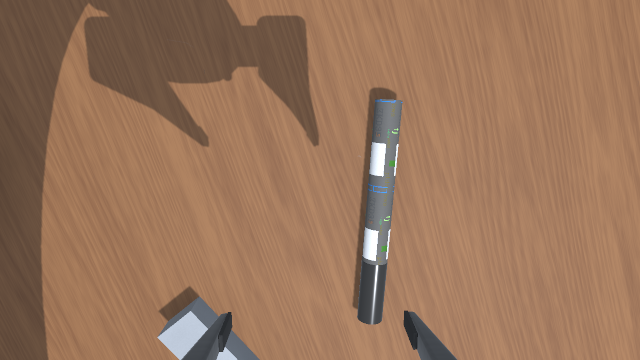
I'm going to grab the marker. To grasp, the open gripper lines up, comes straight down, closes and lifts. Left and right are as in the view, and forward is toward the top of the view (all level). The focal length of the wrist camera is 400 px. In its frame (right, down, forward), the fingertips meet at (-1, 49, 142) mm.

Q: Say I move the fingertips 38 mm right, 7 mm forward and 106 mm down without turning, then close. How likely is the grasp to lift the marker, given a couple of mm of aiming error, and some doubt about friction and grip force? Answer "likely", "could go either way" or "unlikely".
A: could go either way
